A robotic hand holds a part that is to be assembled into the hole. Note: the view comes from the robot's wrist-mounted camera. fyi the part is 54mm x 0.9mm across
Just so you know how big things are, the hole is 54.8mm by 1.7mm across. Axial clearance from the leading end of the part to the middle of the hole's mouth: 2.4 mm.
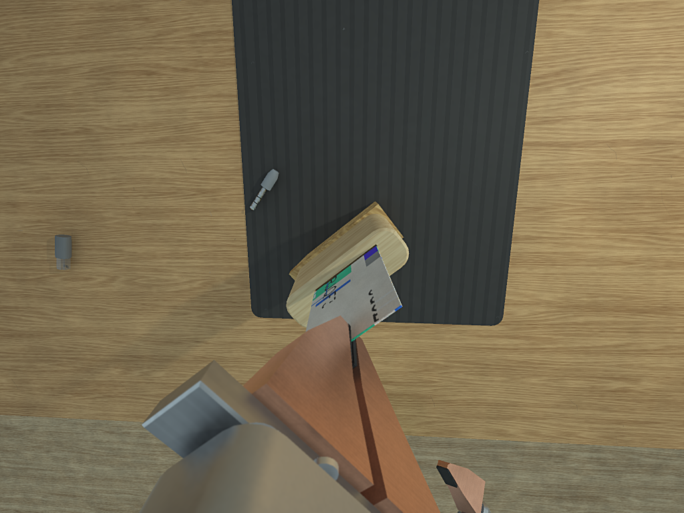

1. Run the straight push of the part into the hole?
Yes. It's lined up and straight, so guide it straight in.
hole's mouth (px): (344, 268)
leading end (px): (344, 270)
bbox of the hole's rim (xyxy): [314, 244, 376, 292]
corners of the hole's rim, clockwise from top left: (314, 290), (375, 244), (376, 246), (316, 292)
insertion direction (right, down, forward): [0.00, -0.29, 0.96]
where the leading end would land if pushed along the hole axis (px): (344, 268)
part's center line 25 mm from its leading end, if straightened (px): (345, 284)
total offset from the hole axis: 0.1 mm
